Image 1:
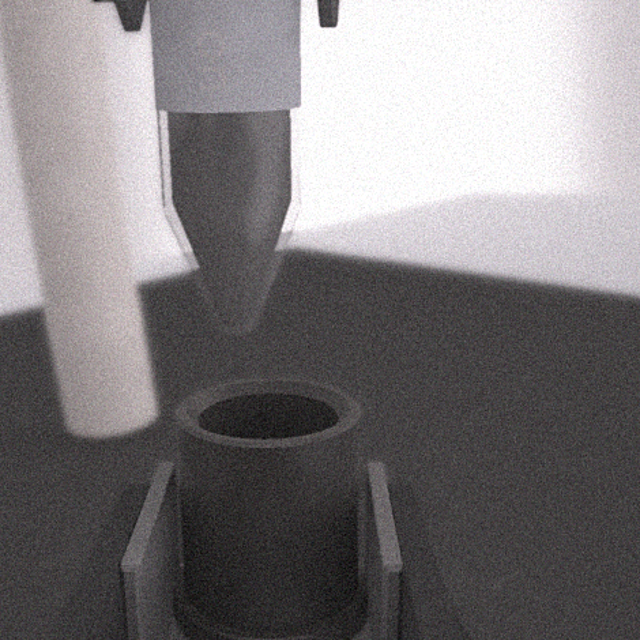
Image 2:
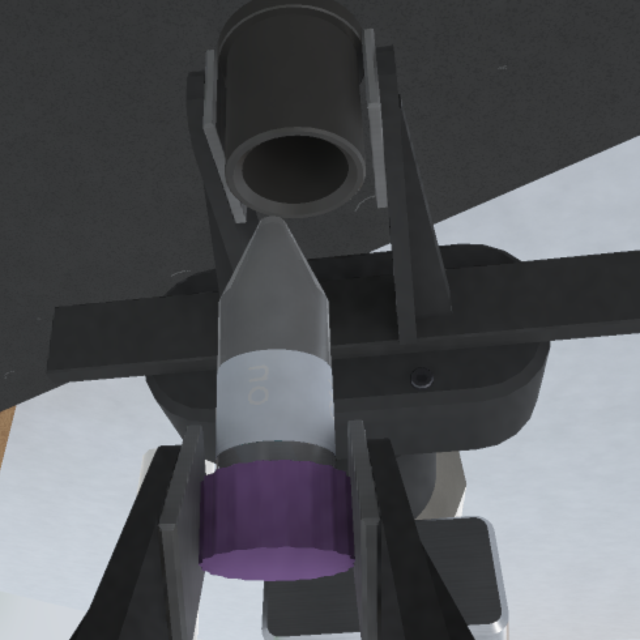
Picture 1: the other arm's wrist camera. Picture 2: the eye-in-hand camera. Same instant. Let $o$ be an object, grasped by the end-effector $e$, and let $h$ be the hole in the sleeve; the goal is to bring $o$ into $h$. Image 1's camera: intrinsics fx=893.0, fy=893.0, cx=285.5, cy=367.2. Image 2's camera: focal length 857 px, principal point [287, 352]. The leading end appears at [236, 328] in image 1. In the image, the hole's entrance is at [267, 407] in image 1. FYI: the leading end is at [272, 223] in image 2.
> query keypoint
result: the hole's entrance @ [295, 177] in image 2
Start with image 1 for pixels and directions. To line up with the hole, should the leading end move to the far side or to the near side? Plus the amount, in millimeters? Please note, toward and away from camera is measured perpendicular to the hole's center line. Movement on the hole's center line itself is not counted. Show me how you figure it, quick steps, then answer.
Image 1: leading end at [236, 328], hole at [267, 407]
Image 2: leading end at [272, 223], hole at [295, 177]
Let g be the gap along the axis, d the offset away from image 1's camera, and s the offset to the right in image 1
s ≈ -3.1 mm
In image 1 it looks 8.5 mm out along the axis: 0.93 g + 0.36 d + 0.01 s = 8.5
In image 2 it looks 6.1 mm out along the axis: 0.78 g - 0.62 d - 0.12 s = 6.1
Solving: g = 8.6 mm, d = 1.5 mm
So: near side, 1.5 mm

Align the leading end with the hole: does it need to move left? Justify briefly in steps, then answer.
Leading end at [236, 328], hole at [267, 407]
Gap along the axis ≈ 8.6 mm
Pushed straight in, it lands at [239, 403]
Its miss has a component of 28.6 px left
Scale that way ≈ 9.1 px/mm
Offset = 28.6 / 9.1 = 3.1 mm
So: no
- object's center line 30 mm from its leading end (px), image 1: [226, 31]
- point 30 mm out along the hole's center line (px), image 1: [262, 123]
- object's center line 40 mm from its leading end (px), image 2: [276, 506]
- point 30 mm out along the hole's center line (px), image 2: [301, 364]
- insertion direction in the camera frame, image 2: [-0.02, -0.89, 0.46]
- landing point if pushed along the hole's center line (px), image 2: [271, 174]

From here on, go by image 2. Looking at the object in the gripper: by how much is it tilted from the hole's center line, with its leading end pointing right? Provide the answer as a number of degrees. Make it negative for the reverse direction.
0
